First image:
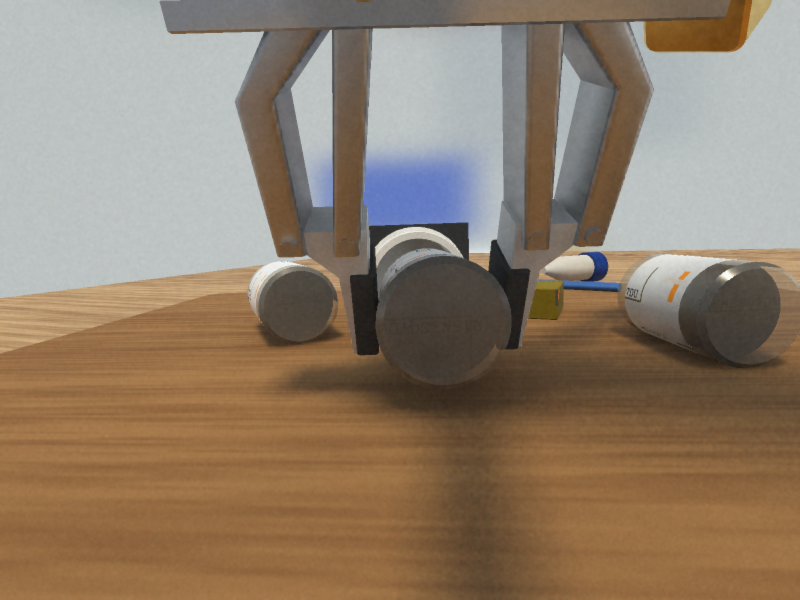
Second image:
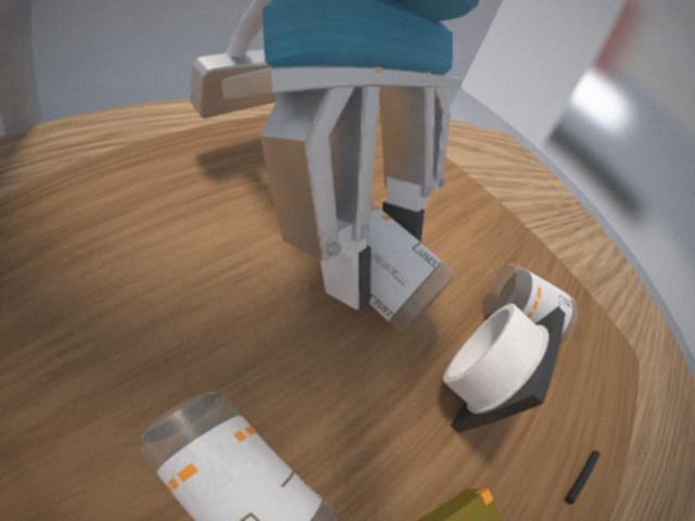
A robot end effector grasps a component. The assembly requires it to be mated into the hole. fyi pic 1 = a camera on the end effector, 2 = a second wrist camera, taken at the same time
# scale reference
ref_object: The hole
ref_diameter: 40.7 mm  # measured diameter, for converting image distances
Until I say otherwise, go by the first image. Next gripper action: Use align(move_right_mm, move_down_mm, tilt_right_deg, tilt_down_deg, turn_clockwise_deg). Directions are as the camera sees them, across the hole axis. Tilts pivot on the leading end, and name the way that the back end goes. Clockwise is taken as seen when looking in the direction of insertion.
align(-1.3, -1.3, 0, 0, 0)
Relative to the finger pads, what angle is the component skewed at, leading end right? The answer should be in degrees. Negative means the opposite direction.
0
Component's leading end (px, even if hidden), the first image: (426, 294)
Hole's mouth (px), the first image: (418, 283)
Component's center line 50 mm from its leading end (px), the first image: (441, 320)
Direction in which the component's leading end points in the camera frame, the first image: [-0.02, -0.15, 0.99]
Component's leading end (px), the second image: (429, 304)
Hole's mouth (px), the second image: (478, 342)
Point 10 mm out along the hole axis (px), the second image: (463, 328)
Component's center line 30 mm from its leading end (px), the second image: (381, 261)
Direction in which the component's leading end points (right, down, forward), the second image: [0.71, 0.64, -0.28]
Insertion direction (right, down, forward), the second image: [0.71, 0.64, -0.28]
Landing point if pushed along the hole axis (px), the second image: (475, 345)
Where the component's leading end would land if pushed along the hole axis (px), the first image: (421, 285)
